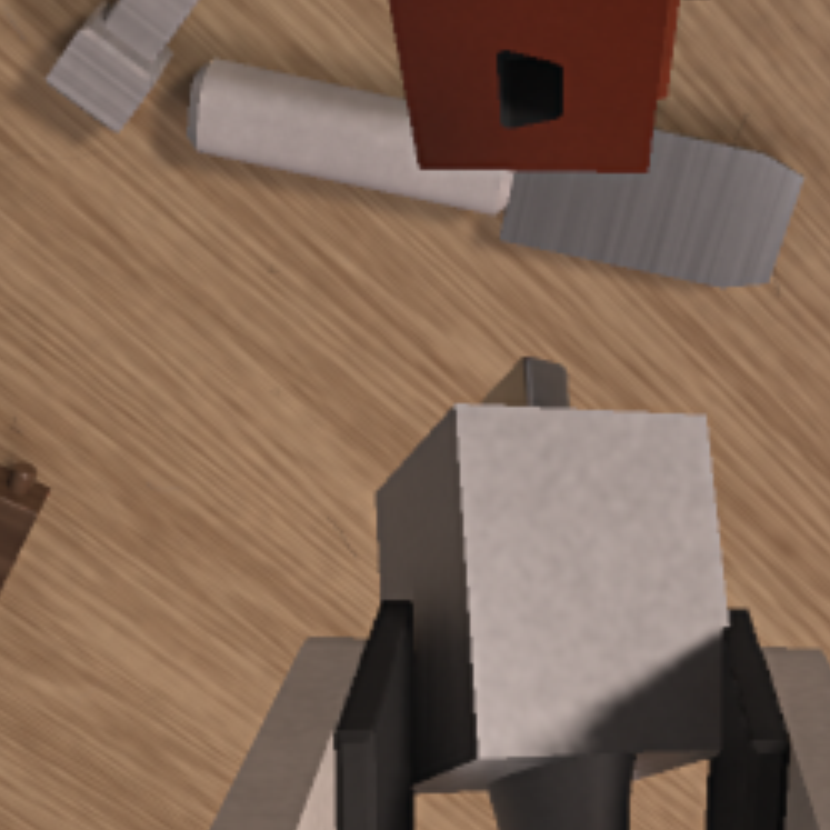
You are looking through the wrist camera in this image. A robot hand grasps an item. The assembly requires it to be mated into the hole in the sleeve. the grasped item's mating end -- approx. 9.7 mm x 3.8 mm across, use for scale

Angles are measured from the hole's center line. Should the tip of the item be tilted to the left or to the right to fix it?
The tip should be tilted to the right.
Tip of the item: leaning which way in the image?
Left
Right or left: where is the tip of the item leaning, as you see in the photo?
left
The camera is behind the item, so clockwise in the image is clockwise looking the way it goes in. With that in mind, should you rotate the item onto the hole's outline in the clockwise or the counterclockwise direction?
Rotate it in the counterclockwise direction.
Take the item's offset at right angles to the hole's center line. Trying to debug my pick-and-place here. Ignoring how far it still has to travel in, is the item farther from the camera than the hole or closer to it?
Farther
